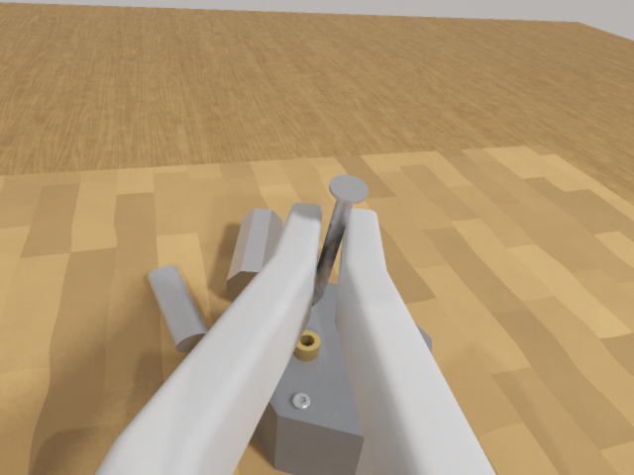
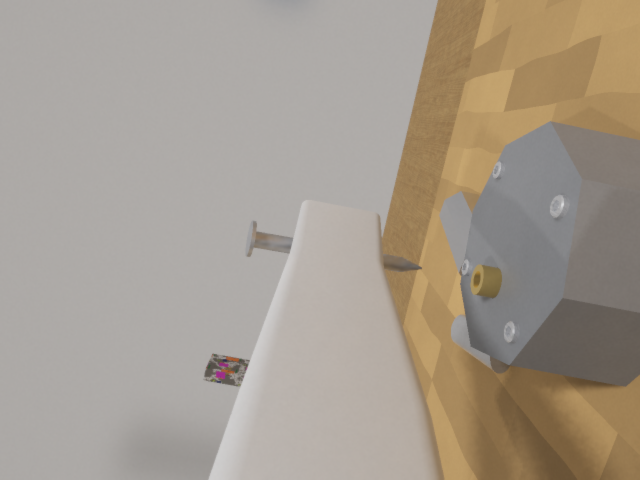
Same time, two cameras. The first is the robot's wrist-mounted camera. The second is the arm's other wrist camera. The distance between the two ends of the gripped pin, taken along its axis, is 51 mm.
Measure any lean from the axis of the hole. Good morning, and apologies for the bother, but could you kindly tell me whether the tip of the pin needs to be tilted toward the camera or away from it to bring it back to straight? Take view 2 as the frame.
Toward

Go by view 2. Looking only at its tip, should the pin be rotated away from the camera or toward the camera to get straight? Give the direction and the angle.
Toward the camera, 12.3°

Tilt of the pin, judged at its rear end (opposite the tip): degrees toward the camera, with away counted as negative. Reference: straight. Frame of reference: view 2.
12.3°

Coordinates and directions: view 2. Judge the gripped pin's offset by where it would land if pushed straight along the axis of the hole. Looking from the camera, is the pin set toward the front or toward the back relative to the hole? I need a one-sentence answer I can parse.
It is set toward the front.

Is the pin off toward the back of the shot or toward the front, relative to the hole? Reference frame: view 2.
Toward the front
